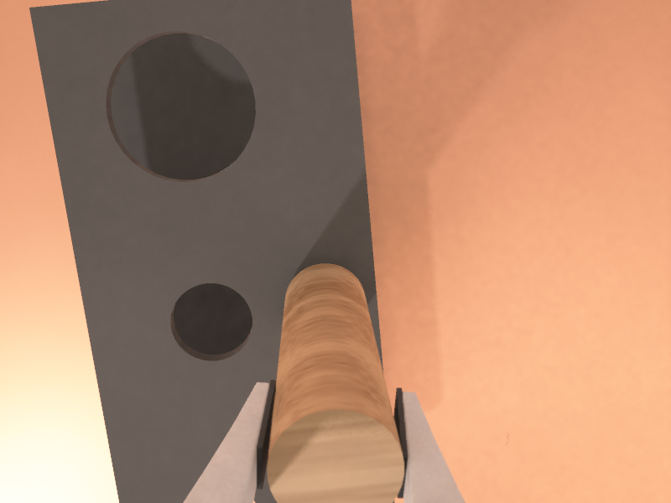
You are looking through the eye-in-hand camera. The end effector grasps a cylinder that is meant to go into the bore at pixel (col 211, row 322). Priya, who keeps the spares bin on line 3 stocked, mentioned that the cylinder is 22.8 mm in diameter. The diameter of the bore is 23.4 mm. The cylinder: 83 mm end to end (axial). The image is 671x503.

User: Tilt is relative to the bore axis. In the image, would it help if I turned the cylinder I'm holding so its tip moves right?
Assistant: No
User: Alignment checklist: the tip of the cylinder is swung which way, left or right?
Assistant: right
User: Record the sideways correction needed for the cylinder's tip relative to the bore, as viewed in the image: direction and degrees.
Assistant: Left, 2°
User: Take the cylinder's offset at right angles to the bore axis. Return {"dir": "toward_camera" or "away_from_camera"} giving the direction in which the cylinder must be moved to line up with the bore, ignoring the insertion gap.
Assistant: {"dir": "away_from_camera"}
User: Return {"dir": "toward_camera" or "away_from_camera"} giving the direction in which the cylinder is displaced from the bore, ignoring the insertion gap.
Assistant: {"dir": "toward_camera"}
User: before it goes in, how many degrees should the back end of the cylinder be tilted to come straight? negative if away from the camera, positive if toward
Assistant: +4°
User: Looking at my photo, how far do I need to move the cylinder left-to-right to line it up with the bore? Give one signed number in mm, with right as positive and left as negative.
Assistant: -31.7 mm
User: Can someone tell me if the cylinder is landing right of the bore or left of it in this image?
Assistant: It's landing right of it.
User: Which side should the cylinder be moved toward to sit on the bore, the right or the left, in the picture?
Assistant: left
